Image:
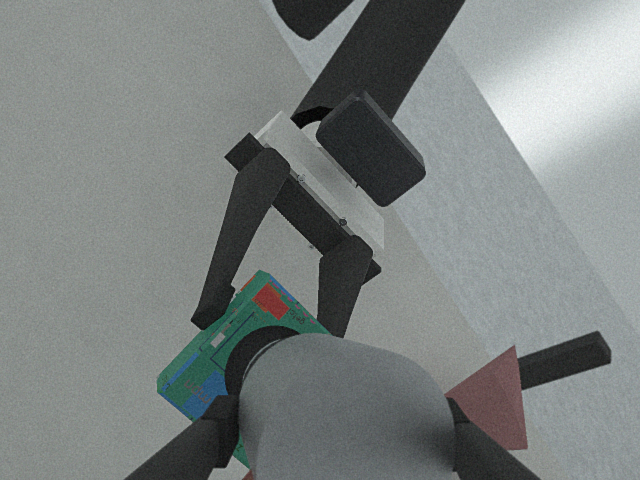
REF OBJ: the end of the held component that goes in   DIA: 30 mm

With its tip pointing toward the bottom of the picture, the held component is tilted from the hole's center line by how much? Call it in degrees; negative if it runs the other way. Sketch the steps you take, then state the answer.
Tip at (288, 385)
50 mm back along its center line: (348, 443)
If it were straight, that would be at (348, 452)
The difference has a component of 9.6 px toward the top of the picture
At about 4.57 px/mm, that's 9.6 / 4.57 = 2.1 mm
Its rear end leans asin(2.1 / 50) = 2° that way, so its tip points toward the bottom of the picture
=> +2
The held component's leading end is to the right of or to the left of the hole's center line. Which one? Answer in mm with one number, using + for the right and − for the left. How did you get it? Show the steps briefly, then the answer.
Tip at (288, 385), hole at (272, 372)
Gap along the axis ≈ 12.4 mm
Pushed straight in, it lands at (279, 374)
Its miss has a component of 6.7 px to the right
Scale that way ≈ 2.96 px/mm
Offset = 6.7 / 2.96 = 2.3 mm
=> +2.3
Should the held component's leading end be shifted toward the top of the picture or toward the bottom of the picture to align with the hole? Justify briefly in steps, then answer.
Tip at (288, 385), hole at (272, 372)
Gap along the axis ≈ 12.4 mm
Pushed straight in, it lands at (279, 374)
Its miss has a component of 2.1 px toward the bottom of the picture
Scale that way ≈ 3.0 px/mm
Offset = 2.1 / 3.0 = 0.7 mm
=> up
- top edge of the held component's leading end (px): (288, 339)
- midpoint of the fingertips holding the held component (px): (334, 419)
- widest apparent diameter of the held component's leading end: 95 px
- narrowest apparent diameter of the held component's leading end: 86 px
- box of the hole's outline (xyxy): [224, 325, 317, 420]
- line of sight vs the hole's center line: 20 degrees
